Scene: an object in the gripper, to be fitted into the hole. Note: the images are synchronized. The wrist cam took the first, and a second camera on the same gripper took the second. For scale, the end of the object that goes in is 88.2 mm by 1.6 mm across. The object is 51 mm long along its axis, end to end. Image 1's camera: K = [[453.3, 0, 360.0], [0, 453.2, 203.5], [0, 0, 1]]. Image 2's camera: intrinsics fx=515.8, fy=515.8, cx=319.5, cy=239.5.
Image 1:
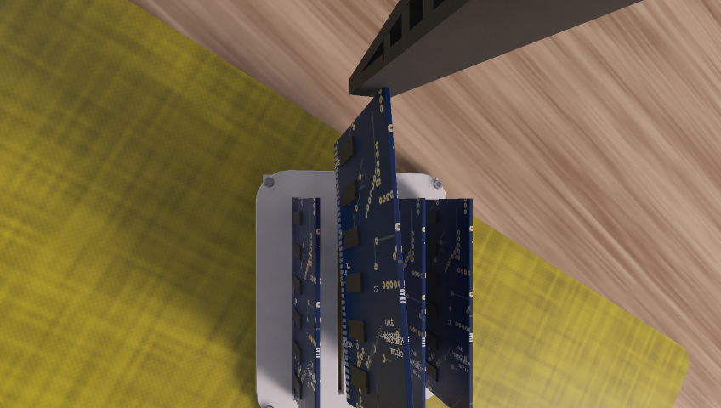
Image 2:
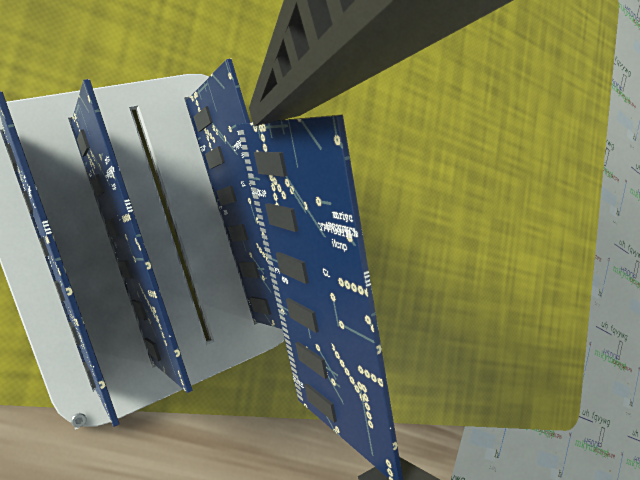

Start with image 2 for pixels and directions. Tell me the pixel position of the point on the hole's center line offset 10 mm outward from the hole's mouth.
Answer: (180, 226)
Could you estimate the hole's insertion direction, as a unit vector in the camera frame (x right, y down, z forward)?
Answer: [-0.49, 0.03, 0.87]
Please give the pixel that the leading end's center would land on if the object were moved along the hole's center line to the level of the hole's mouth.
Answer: (220, 269)
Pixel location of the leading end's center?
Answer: (272, 272)
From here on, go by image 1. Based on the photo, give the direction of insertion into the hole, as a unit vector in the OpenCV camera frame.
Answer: [-0.30, 0.00, 0.95]
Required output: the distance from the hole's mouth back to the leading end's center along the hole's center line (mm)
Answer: 47.7 mm
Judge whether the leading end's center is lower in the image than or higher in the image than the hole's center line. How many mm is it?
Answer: Higher, 20.1 mm
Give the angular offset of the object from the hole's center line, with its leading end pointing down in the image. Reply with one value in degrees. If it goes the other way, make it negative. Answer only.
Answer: 11
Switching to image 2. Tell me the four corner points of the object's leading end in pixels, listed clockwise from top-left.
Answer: (238, 132), (243, 131), (301, 392), (296, 394)
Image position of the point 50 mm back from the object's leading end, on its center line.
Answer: (372, 320)
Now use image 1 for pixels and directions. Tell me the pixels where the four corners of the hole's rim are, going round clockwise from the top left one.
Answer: (338, 202), (342, 202), (342, 388), (338, 389)
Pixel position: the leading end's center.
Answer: (342, 266)
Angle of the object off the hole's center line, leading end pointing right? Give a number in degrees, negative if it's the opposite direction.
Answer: -1
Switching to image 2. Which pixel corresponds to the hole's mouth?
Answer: (173, 228)
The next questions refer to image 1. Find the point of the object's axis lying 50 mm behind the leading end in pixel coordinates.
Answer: (398, 254)
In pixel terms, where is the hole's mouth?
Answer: (340, 295)
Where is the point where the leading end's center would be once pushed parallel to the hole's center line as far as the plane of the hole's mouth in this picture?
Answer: (314, 252)
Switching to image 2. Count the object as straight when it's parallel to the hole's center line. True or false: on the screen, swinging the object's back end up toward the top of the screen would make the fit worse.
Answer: False
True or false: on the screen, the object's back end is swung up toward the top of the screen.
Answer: False
